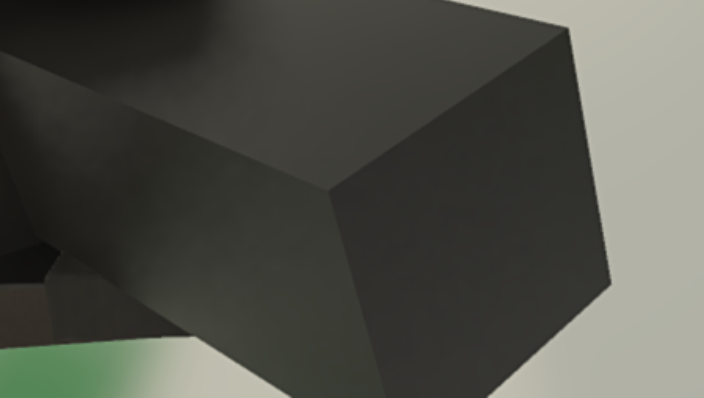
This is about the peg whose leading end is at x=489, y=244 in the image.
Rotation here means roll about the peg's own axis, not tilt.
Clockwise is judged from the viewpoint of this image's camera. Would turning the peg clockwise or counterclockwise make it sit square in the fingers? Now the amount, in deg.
14° clockwise
